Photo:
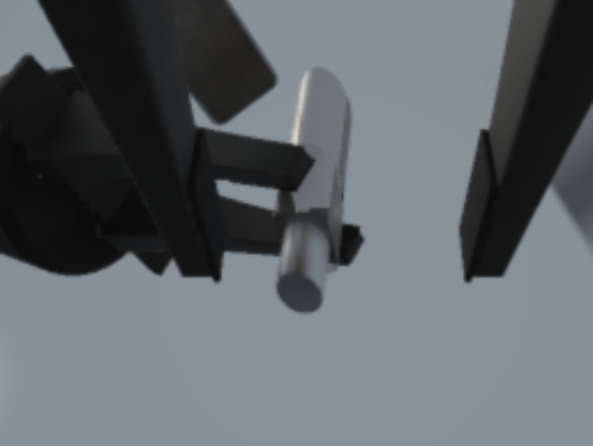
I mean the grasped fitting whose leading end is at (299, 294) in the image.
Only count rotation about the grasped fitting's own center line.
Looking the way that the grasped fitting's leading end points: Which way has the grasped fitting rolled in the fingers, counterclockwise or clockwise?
counterclockwise
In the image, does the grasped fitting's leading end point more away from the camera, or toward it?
toward
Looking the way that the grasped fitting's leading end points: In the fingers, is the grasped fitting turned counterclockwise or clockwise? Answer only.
counterclockwise
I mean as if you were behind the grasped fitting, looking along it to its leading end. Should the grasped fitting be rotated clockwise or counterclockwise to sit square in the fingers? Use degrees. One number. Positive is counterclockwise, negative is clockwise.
-18
